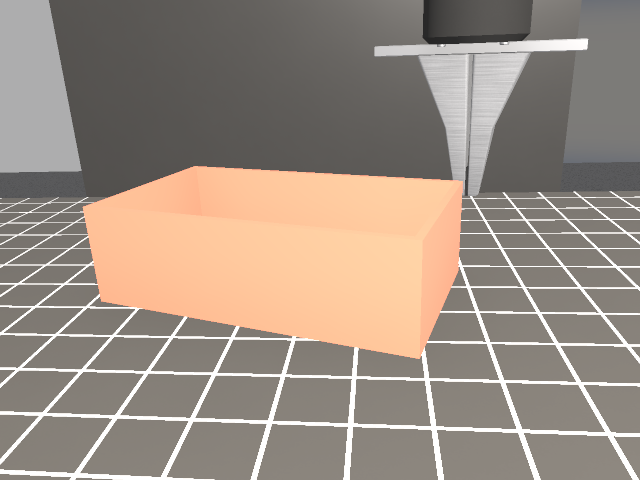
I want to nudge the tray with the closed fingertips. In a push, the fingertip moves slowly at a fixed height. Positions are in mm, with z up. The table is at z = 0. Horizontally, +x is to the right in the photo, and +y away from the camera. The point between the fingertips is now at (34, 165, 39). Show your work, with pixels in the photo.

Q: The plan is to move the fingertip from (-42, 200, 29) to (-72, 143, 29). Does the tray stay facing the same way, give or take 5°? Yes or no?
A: Center of mass: (283, 253)
Path: (342, 199) to (297, 227)
Looking along the push, its line passes 2 mm right of the center of mass.
That leaves almost no lever to turn it.
Answer: Yes
